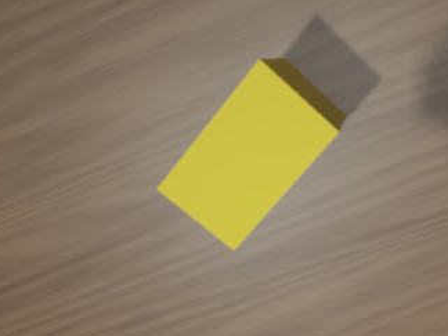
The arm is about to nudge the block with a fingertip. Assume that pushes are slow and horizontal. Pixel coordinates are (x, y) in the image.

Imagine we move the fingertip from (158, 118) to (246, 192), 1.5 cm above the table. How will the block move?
It slides, and turns counterclockwise by about 45° (seen from above).
